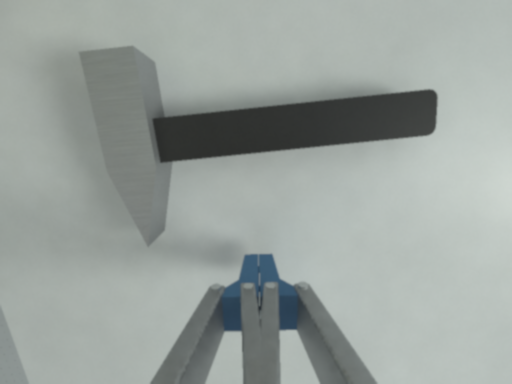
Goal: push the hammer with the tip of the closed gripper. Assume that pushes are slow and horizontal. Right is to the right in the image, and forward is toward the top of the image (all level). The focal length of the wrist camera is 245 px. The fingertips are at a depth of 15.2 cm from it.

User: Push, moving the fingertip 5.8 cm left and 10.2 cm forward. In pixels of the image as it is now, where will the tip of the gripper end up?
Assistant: [150, 93]

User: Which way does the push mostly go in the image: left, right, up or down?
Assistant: up

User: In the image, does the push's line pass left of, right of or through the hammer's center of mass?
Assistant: Right of it

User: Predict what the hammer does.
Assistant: It slides, and turns counterclockwise by about 40° (seen from above).

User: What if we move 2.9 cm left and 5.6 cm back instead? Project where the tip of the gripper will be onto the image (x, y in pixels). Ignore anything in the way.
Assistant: [214, 343]
